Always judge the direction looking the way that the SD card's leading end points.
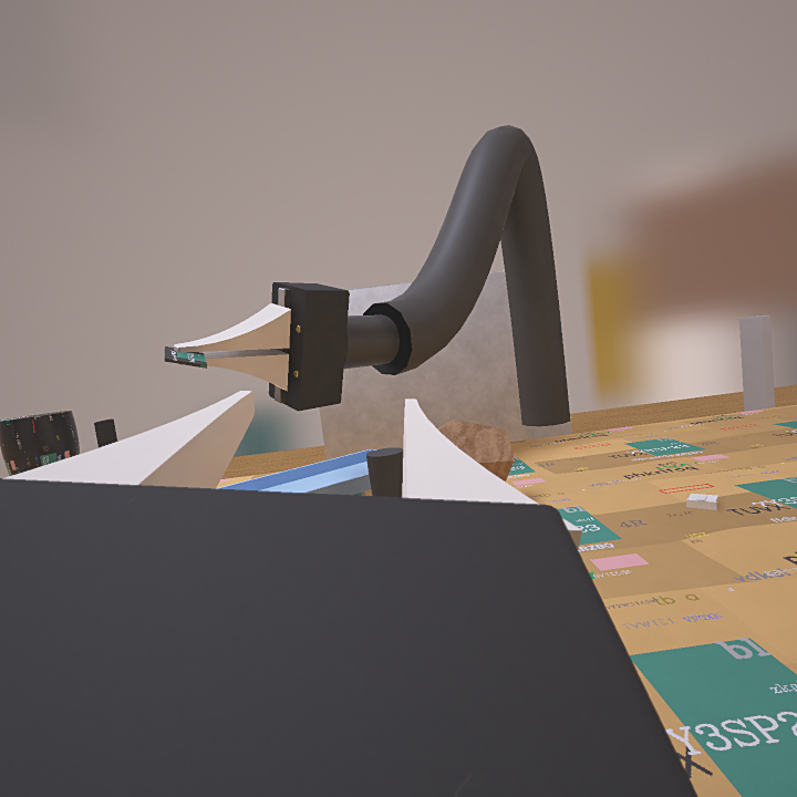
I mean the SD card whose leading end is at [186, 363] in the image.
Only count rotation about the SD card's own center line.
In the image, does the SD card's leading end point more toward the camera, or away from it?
toward
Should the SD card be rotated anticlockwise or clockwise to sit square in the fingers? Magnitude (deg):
clockwise, 10 degrees
